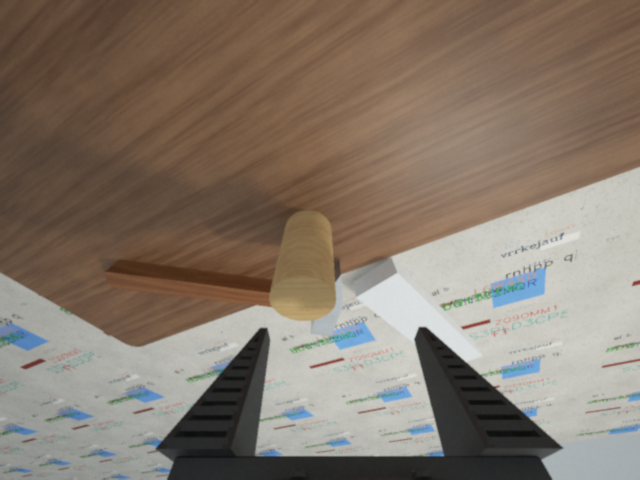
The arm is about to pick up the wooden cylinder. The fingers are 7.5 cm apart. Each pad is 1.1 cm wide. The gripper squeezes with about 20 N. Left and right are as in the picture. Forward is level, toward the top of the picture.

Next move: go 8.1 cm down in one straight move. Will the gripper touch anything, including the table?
Yes
